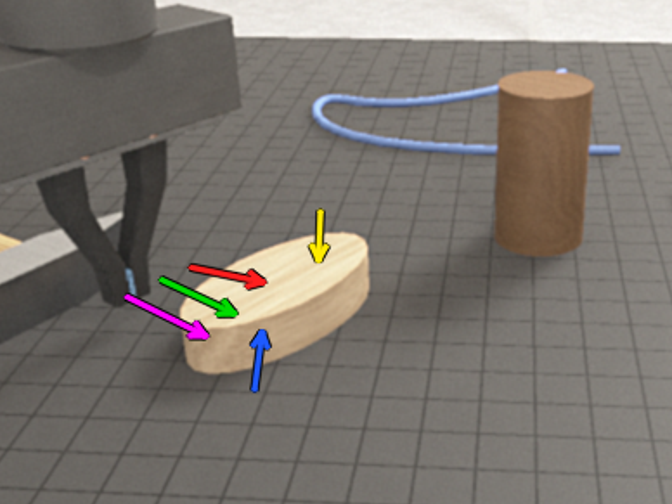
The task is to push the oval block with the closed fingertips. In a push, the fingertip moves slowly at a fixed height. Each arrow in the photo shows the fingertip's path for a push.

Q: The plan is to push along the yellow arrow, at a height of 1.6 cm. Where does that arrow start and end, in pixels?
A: From (320, 211) to (318, 259)

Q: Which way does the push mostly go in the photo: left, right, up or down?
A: down

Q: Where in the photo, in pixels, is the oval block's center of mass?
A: (281, 297)

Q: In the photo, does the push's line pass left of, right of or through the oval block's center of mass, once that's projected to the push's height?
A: Right of it

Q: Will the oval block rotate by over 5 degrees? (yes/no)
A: yes
